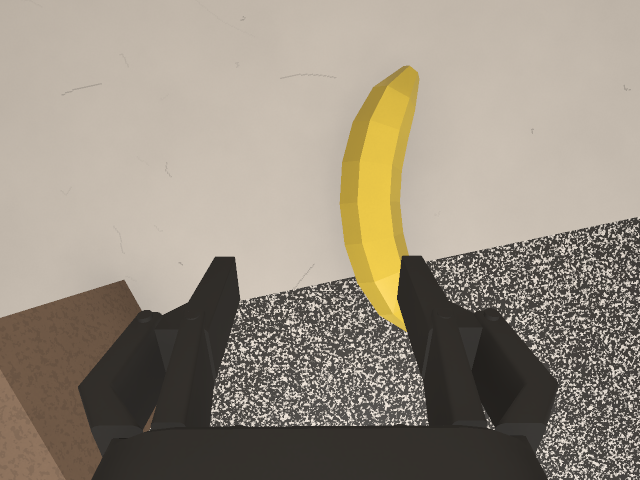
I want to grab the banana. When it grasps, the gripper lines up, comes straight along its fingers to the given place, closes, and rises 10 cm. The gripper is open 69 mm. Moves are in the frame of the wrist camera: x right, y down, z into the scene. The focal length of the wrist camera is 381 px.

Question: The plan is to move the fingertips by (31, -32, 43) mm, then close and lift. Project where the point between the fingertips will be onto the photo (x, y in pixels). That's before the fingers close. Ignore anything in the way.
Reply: (375, 211)

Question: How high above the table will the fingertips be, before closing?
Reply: 12 mm

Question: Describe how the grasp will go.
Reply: It's held firmly, and lifts cleanly.

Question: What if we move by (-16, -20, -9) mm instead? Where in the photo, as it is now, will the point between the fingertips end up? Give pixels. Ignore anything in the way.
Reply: (278, 232)

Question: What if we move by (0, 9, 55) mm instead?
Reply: (318, 284)
